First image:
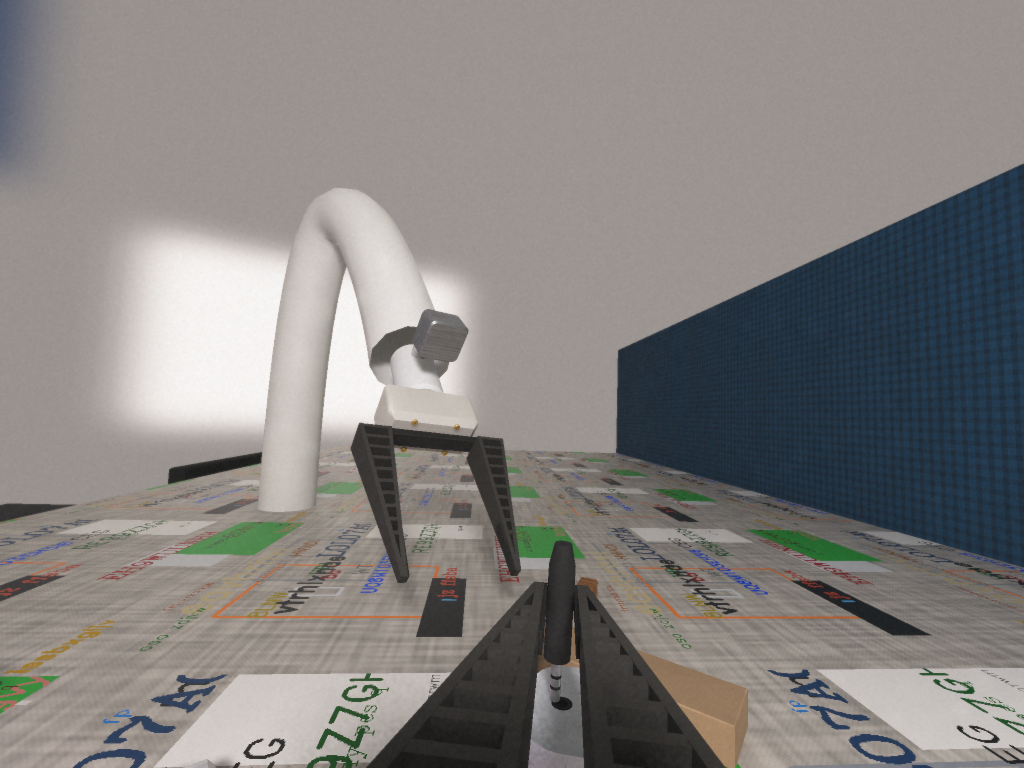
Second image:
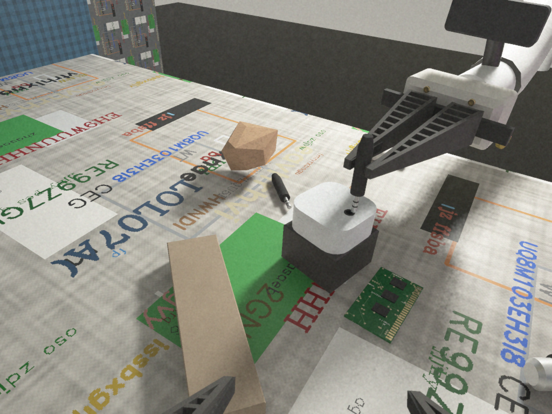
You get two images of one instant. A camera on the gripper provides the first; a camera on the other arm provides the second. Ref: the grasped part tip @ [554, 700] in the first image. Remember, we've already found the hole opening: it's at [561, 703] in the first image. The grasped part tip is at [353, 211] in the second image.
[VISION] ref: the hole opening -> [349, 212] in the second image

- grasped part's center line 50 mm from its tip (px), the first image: [563, 547]
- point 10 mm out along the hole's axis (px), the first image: [562, 672]
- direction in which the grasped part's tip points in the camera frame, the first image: [-0.06, 1.00, -0.03]
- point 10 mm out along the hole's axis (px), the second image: [351, 199]
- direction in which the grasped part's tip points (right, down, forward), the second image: [-0.04, 0.83, 0.55]
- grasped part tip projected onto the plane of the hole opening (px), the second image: [353, 213]
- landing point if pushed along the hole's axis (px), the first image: [554, 704]
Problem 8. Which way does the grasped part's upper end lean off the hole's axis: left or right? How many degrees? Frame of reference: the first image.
right, 2 degrees
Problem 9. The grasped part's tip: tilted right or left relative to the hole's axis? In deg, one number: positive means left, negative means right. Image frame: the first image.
2
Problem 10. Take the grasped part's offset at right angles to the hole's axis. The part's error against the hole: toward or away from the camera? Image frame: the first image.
Toward
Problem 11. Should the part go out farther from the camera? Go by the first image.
Yes
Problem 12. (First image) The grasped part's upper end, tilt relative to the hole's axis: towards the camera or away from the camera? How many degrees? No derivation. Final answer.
towards, 2 degrees
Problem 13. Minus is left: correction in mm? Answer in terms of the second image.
-2.6 mm
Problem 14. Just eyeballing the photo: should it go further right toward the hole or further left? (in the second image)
It should go further left.
